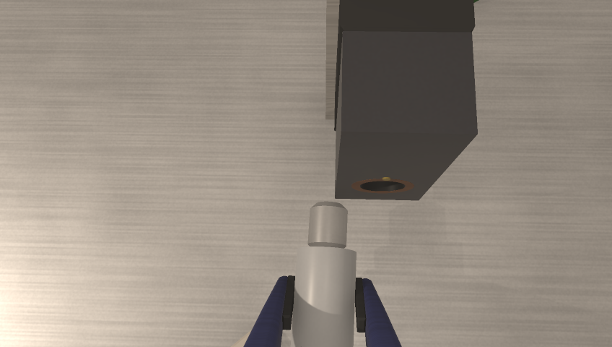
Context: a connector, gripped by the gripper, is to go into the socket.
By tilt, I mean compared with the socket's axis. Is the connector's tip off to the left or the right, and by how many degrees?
The right, 2°
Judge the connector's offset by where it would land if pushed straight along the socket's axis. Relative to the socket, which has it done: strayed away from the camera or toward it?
away
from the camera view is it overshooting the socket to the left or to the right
to the left
